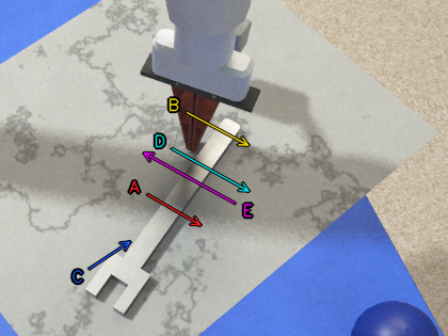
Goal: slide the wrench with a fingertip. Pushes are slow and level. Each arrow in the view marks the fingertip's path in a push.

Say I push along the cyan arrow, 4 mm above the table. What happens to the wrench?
It slides, and turns clockwise by about 30° (seen from above).
